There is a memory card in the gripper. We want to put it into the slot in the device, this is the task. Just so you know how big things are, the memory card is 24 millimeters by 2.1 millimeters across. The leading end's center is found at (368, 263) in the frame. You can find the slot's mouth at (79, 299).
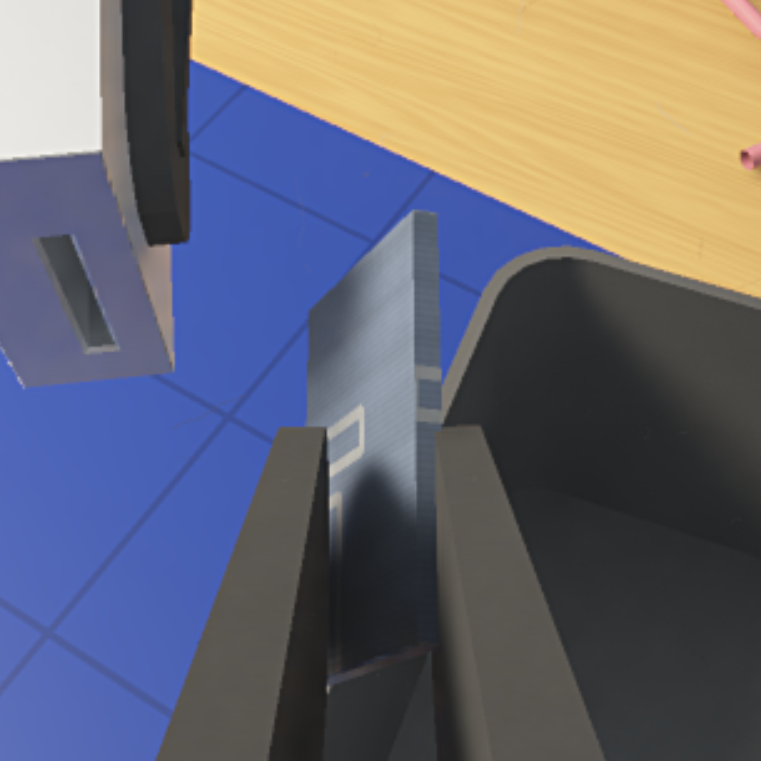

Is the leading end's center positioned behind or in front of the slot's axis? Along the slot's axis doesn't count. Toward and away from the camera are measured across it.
in front

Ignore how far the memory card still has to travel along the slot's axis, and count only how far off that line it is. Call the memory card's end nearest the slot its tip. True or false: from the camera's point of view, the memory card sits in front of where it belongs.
True

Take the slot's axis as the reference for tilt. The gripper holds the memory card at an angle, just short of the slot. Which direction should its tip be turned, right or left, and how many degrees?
Left, 5 degrees

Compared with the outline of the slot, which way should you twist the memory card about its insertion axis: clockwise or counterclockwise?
Twist it counterclockwise.

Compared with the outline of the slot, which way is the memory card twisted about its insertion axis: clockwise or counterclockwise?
It's twisted clockwise.

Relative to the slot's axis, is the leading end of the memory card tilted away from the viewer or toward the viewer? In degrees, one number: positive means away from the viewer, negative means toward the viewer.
-4

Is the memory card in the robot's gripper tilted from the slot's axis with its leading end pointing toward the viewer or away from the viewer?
toward

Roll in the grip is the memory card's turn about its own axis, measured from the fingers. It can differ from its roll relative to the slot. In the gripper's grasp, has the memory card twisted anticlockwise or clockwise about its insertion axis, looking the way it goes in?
Clockwise

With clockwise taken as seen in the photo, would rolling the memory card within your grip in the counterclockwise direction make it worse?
No
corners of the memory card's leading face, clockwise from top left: (308, 308), (412, 207), (437, 211), (330, 311)
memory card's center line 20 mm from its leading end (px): (367, 505)
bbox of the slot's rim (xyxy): [37, 237, 115, 351]
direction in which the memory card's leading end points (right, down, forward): [-0.01, -0.89, 0.46]
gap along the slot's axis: 3.6 mm
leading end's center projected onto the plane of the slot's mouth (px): (364, 224)
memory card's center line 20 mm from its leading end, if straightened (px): (393, 499)
